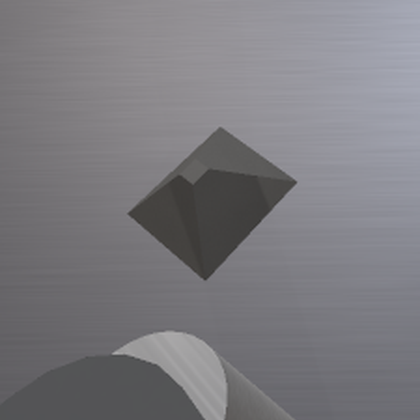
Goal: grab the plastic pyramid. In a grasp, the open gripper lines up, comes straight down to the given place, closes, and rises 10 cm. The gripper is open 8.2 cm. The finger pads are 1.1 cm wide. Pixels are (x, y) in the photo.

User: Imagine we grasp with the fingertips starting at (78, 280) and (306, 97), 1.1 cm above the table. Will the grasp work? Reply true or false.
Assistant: false
